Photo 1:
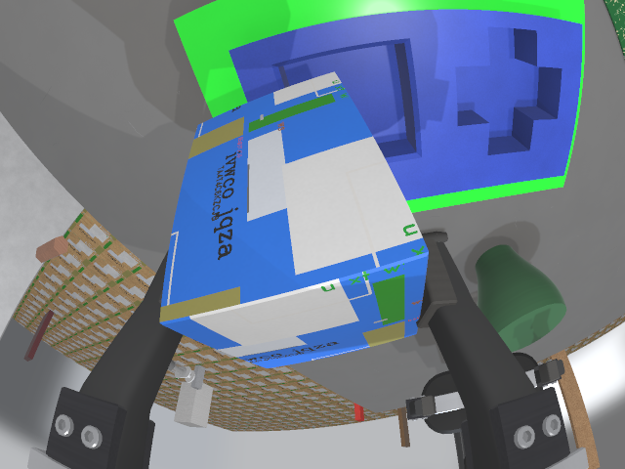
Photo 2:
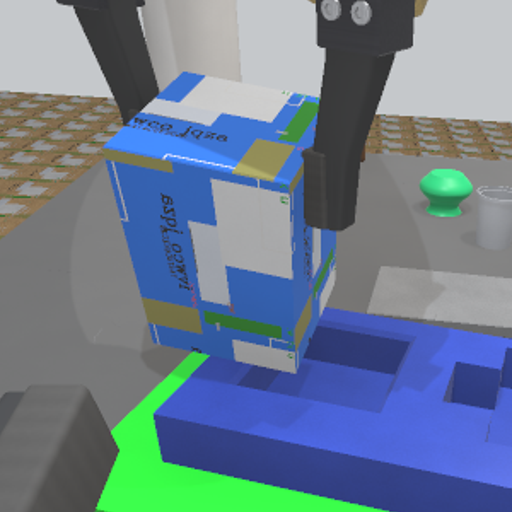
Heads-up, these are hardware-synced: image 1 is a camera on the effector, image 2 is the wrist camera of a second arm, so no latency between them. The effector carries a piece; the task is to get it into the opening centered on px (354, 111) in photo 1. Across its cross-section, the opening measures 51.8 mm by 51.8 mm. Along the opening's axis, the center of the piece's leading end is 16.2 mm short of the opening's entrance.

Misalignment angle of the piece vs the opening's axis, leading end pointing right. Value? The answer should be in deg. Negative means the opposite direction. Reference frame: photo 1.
-7

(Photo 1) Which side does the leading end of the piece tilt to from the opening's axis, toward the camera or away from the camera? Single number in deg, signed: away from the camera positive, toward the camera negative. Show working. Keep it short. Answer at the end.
Leading end at [288, 149]
50 mm back along its center line: [305, 258]
If it were straight, that would be at [274, 235]
The difference has a component of 29.3 px away from the camera
At about 2.83 px/mm, that's 29.3 / 2.83 = 10.4 mm
Its rear end leans asin(10.4 / 50) = 12° that way, so its leading end points toward the camera
Answer: -12

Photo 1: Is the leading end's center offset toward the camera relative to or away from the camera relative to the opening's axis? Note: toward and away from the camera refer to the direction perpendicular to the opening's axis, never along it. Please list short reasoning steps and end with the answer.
Photo 1: leading end at [288, 149], opening at [354, 111]
Photo 2: leading end at [250, 312], opening at [329, 358]
Let g be the gap along the axis, d the offset away from photo 1's camera, and s the offset to the right in photo 1
s ≈ -28.2 mm
In photo 1 it looks 3.0 mm out along the axis: 0.32 g + 0.89 d + 0.33 s = 3.0
In photo 2 it looks 16.8 mm out along the axis: 0.85 g - 0.47 d - 0.24 s = 16.8
Solving: g = 16.2 mm, d = 8.0 mm
Answer: Away

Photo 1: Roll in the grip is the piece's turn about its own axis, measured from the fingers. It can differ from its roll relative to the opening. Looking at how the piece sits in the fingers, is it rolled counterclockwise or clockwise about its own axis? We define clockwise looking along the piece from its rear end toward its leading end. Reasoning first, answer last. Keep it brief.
Across its leading end, its midline runs from [230, 171] to [350, 129]
Square in the fingers, that would run from [223, 157] to [351, 145]
So it's rolled about 18° counterclockwise
Answer: Counterclockwise

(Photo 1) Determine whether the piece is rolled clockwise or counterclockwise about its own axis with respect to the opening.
Counterclockwise

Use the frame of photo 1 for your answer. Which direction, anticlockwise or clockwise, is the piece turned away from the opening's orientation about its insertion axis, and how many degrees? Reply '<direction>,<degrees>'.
anticlockwise,4

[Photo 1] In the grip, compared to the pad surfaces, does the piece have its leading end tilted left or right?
Left

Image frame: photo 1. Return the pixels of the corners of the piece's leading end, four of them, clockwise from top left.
[198, 124], [334, 71], [361, 174], [256, 209]

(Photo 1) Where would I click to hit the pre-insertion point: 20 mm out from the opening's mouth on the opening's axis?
[362, 127]

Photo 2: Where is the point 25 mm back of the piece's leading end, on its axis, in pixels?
[244, 256]

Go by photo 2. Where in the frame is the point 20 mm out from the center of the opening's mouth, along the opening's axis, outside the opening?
[329, 311]

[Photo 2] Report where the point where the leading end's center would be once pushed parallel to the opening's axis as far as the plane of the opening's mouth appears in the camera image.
[253, 350]

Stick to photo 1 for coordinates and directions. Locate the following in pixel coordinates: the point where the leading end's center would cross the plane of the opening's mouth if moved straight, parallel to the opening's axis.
[290, 134]
